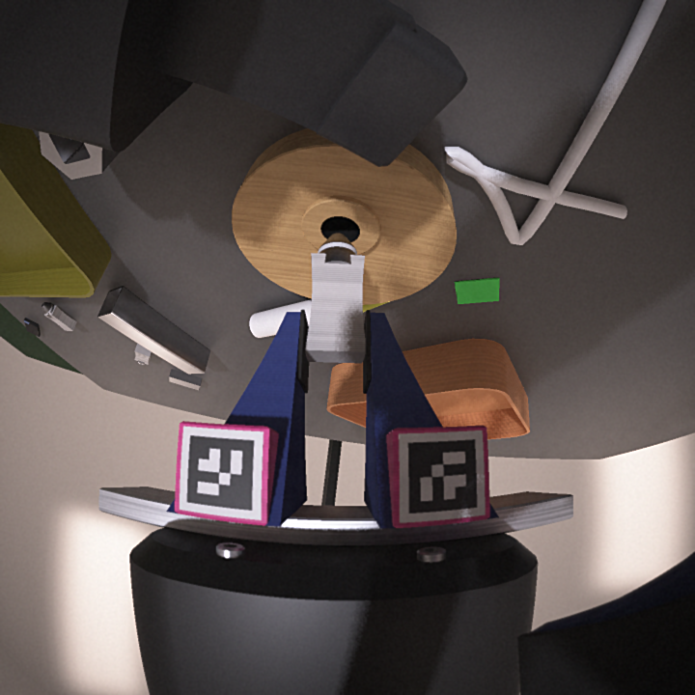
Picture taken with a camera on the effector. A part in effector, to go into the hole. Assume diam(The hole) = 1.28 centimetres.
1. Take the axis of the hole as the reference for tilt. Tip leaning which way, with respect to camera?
Toward the camera.

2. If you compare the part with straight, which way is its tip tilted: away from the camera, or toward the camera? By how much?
Toward the camera, 5 degrees

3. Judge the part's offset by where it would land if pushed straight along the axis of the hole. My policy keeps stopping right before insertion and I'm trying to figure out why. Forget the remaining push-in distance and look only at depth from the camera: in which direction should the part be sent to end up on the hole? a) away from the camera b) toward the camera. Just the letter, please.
a

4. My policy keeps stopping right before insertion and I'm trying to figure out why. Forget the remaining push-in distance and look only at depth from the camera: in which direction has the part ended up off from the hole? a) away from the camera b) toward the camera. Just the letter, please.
b

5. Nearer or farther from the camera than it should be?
nearer

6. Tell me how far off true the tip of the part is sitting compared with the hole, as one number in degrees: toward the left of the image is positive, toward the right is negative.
6°

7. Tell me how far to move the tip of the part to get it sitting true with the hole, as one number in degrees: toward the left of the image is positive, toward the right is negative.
-6°
